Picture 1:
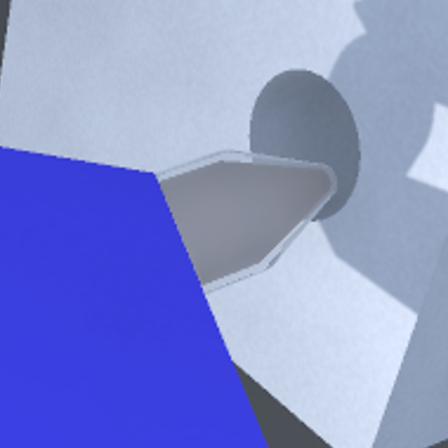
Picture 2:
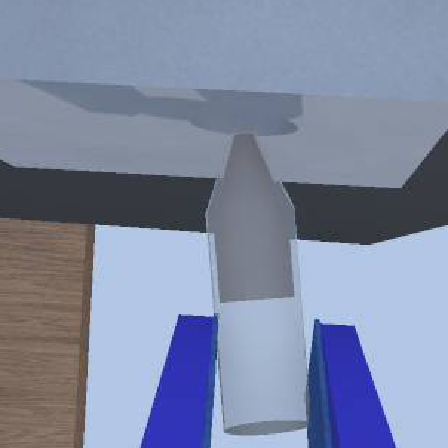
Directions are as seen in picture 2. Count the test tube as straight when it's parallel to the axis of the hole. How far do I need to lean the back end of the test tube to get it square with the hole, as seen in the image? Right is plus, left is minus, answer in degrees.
-8°
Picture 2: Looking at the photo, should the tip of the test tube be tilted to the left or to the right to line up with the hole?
To the right.
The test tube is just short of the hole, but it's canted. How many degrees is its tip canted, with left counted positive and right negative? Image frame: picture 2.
+8°
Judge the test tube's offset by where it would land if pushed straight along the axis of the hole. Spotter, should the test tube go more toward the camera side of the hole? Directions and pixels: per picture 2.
No
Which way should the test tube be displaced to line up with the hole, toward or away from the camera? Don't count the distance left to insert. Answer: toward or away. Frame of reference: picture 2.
away
